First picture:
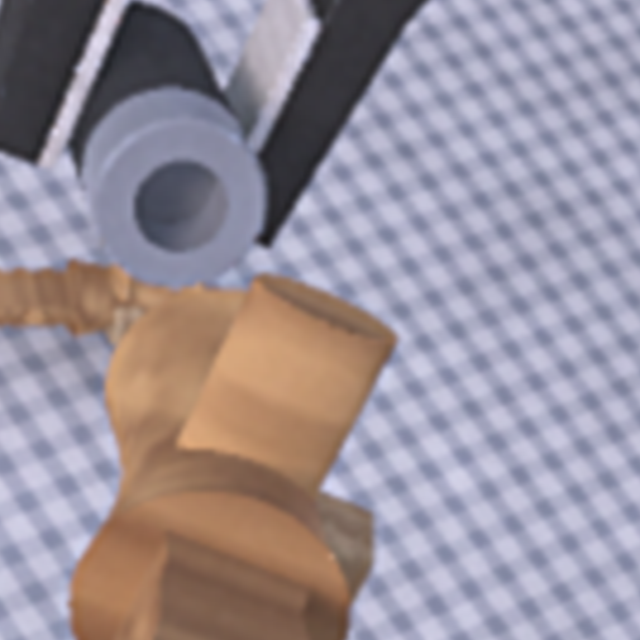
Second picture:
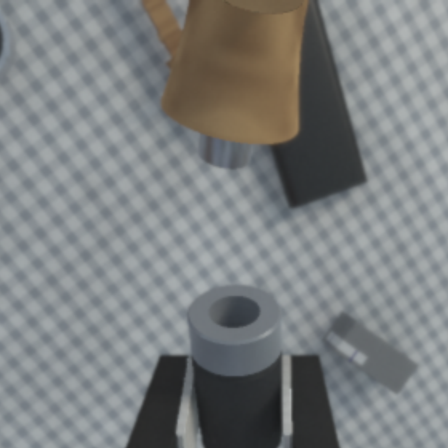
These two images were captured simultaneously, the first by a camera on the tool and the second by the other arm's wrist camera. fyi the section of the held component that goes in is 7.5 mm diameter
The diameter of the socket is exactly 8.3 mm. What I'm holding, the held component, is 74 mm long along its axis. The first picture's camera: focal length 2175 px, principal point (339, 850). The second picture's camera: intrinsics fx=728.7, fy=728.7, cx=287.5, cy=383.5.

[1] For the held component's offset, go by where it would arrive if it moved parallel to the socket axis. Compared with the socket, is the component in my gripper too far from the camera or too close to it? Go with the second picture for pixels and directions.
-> It's too far from the camera.
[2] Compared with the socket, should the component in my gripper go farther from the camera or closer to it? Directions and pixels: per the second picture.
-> It should go closer to the camera.
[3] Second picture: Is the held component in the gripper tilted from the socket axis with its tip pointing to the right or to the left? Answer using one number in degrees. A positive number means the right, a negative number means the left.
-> -12
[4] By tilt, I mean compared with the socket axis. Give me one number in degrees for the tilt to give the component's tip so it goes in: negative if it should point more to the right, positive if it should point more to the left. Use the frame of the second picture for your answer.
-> -12°
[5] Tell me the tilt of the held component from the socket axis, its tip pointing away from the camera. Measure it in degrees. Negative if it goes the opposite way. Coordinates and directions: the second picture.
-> -4
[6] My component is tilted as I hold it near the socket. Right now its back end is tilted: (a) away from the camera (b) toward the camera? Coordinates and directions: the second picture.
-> a
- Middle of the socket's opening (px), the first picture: (181, 206)
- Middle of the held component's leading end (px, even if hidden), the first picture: (230, 364)
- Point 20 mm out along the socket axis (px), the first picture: (222, 309)
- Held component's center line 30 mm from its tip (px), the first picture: (213, 569)
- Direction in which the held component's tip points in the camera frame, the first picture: [0.00, -0.63, 0.78]
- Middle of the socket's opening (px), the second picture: (234, 311)
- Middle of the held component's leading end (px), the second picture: (223, 157)
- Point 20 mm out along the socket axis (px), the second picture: (228, 199)
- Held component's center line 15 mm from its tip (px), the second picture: (241, 43)
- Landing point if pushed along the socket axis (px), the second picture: (232, 303)
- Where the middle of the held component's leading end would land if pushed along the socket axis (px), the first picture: (176, 229)
